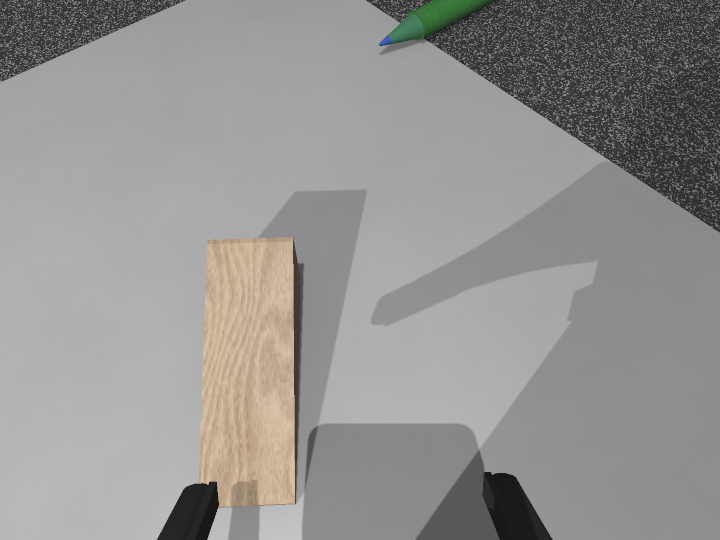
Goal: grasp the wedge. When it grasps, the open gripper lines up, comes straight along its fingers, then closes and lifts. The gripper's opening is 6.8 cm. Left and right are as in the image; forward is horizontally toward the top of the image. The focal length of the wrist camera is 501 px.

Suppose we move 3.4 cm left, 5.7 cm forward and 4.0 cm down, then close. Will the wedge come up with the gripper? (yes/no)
yes

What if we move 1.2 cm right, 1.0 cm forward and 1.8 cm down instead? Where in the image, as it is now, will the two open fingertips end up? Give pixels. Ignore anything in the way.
(277, 462) and (504, 454)

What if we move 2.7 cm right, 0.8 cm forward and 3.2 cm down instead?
(328, 478) and (539, 471)

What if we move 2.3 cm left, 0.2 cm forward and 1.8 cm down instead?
(152, 493) and (389, 485)

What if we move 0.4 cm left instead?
(203, 492) and (468, 483)

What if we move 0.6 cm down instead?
(223, 495) and (477, 486)

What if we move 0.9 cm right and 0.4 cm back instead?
(252, 510) and (520, 500)

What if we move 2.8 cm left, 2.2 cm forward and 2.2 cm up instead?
(93, 380) and (375, 372)
